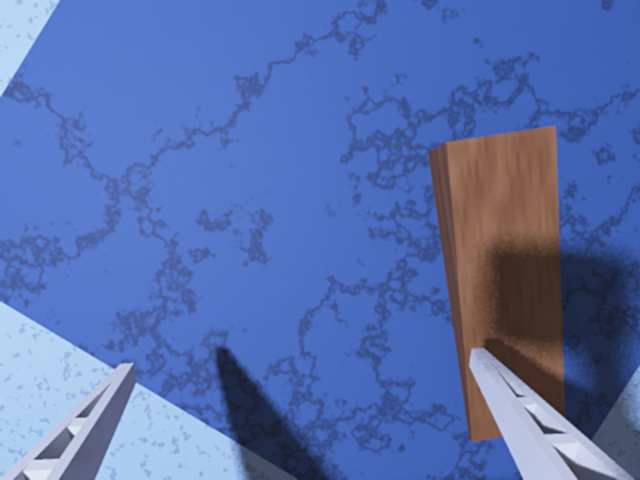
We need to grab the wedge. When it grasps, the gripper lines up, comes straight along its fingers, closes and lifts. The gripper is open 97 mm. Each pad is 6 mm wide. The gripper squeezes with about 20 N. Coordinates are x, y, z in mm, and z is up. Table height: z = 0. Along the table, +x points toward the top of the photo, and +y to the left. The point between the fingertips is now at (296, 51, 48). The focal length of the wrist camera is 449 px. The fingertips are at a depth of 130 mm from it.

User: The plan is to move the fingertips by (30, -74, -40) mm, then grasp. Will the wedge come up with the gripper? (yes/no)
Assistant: yes

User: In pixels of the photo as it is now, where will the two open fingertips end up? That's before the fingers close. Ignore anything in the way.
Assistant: (373, 255) and (623, 246)

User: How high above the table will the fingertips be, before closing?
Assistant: 8 mm
